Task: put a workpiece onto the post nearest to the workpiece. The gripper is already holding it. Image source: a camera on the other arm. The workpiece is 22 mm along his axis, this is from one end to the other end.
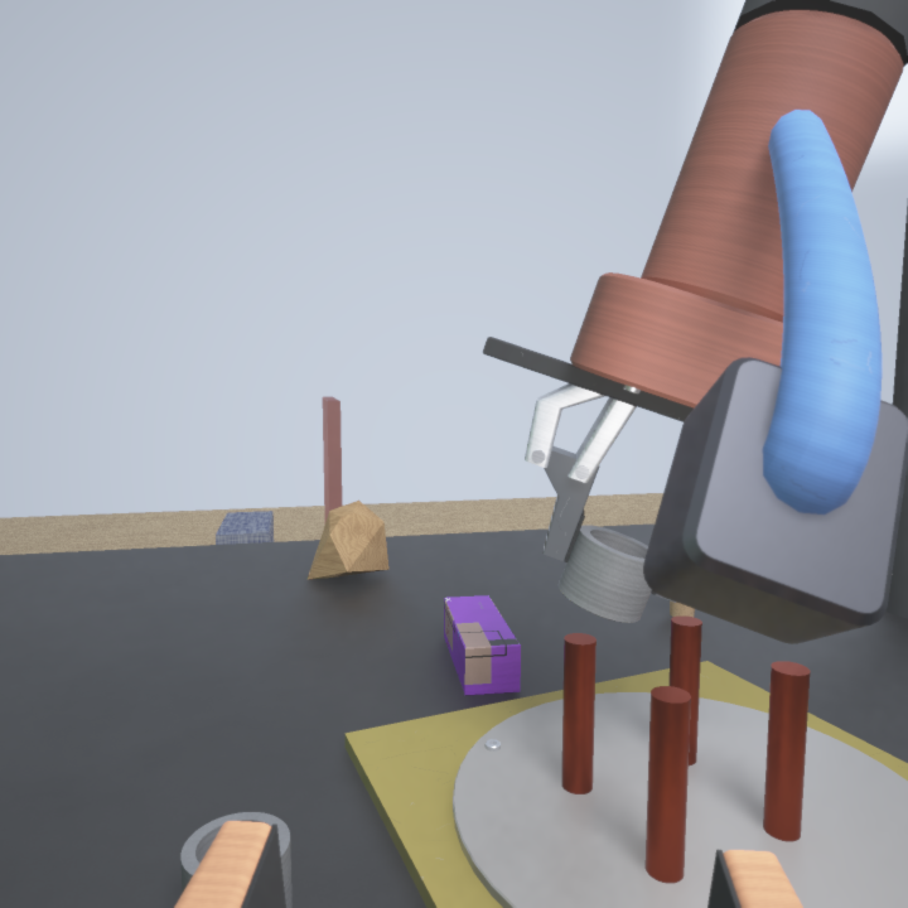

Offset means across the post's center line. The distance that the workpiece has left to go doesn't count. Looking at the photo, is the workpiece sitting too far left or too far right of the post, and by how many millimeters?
Too far right, 6 mm
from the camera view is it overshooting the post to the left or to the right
to the right
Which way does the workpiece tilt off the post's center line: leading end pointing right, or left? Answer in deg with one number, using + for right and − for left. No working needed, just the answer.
-18.9
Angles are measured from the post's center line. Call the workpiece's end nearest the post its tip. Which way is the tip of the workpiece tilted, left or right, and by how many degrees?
Left, 18.9 degrees
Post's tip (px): (580, 638)
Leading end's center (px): (598, 600)
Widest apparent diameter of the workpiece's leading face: 89 px
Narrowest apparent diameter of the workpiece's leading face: 27 px
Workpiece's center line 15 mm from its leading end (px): (614, 561)
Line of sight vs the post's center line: 69.4°
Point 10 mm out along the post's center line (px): (580, 610)
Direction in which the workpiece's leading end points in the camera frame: [-0.31, 0.93, 0.20]
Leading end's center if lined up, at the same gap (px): (580, 602)
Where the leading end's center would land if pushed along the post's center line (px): (597, 637)
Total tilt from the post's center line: 19.0°
